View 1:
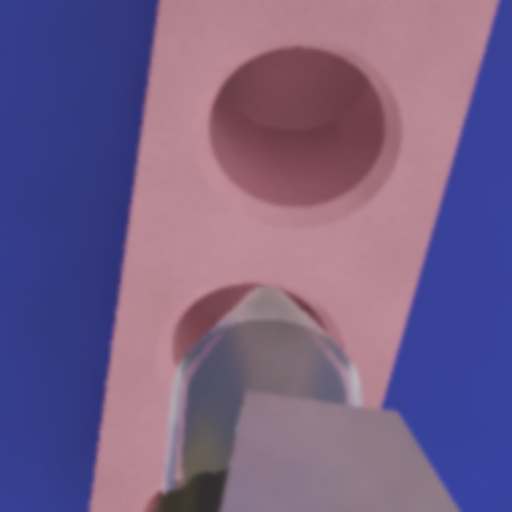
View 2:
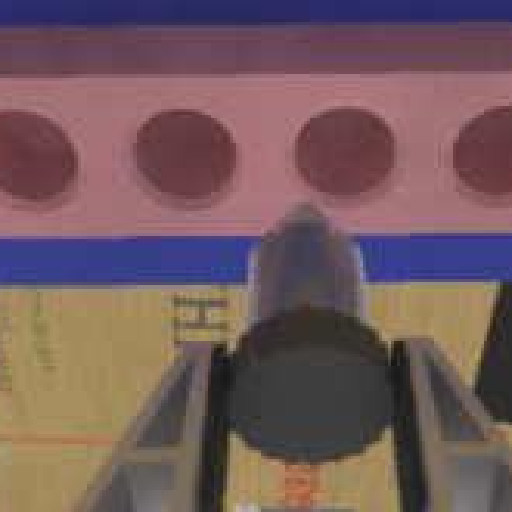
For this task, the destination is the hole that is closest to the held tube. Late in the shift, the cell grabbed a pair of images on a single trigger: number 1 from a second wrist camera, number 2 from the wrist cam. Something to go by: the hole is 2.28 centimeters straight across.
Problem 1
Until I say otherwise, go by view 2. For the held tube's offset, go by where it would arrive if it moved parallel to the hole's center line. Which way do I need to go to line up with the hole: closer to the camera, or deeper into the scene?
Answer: Deeper into the scene.
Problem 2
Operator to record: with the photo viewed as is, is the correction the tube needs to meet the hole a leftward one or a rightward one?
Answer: Rightward
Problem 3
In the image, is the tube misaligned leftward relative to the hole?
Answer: Yes
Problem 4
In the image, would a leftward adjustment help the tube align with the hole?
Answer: No
